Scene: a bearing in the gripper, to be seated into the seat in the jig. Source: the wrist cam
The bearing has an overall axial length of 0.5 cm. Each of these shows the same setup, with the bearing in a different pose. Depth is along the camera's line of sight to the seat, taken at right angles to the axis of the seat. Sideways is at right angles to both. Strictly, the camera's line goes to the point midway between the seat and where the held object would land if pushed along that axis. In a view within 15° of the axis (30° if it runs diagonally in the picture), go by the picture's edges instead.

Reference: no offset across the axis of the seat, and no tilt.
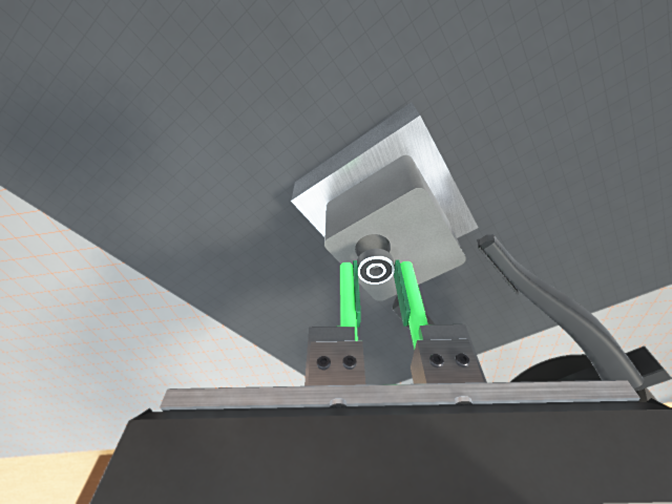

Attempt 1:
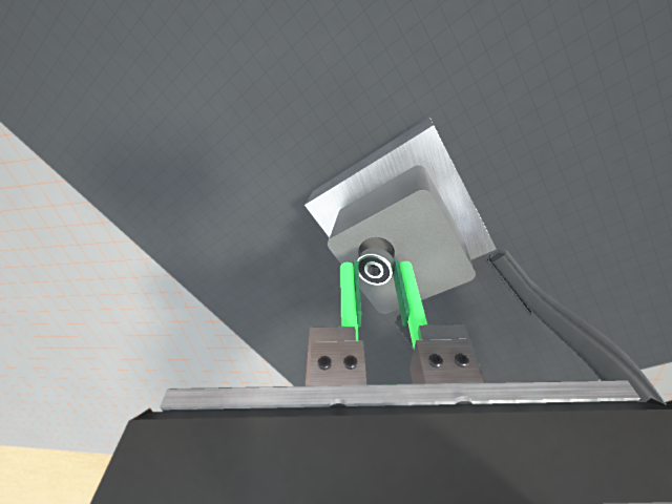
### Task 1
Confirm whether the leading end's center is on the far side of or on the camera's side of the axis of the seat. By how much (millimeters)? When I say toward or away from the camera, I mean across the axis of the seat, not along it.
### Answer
Far side, 1.6 mm
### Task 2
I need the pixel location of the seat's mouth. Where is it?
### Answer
[376, 252]
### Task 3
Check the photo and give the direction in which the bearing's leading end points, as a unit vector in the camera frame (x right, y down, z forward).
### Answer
[0.33, -0.55, 0.76]

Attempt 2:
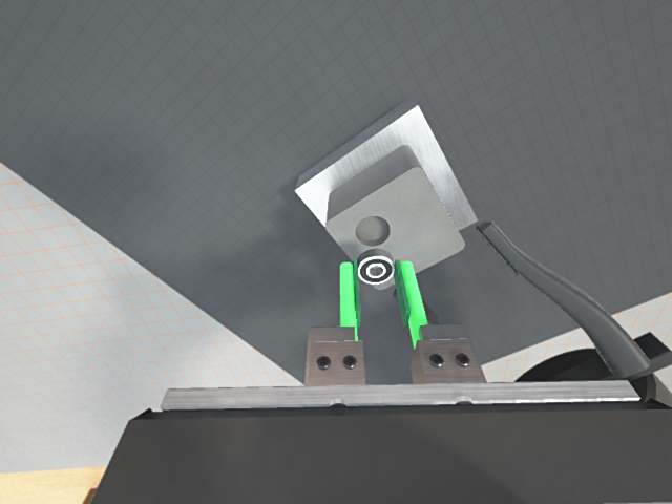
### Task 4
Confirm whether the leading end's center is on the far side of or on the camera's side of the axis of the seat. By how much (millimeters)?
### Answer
Far side, 5.9 mm
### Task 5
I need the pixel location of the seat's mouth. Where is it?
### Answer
[372, 231]
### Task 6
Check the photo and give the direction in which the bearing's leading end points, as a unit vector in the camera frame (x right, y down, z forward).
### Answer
[-0.02, -0.65, 0.76]

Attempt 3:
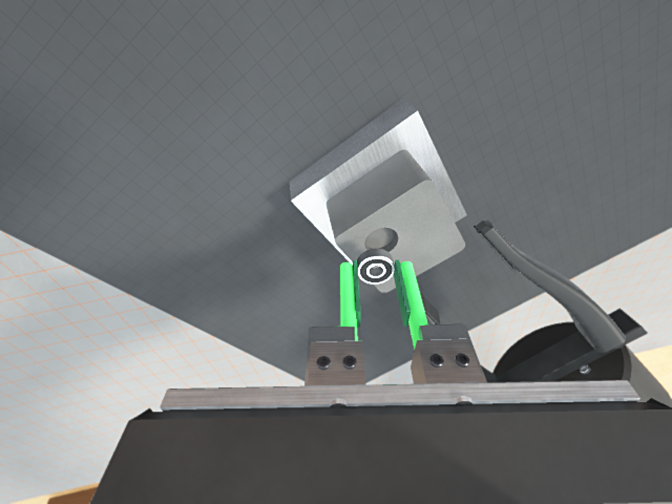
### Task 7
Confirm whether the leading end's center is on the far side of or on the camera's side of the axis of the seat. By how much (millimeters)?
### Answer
Camera's side, 2.9 mm
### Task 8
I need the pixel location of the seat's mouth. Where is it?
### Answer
[381, 241]
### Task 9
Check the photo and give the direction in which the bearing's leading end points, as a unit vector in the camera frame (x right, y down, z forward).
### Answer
[-0.02, -0.65, 0.76]

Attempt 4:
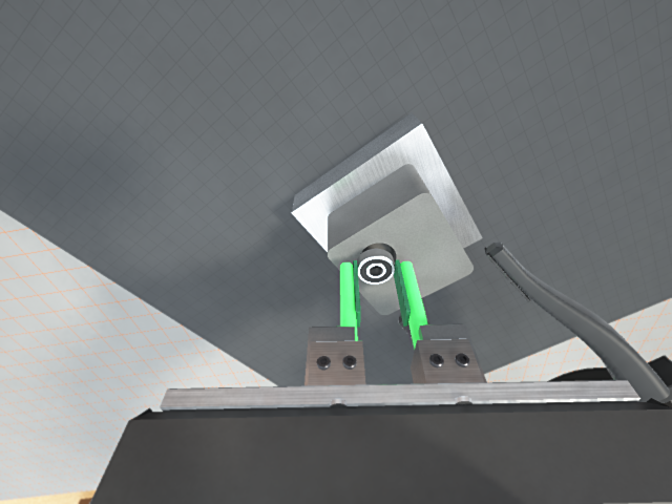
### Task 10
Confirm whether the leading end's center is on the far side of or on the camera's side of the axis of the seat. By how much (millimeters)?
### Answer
0.0 mm
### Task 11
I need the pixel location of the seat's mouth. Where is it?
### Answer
[377, 258]
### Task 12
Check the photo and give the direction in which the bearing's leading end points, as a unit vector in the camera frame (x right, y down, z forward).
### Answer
[-0.02, -0.65, 0.76]
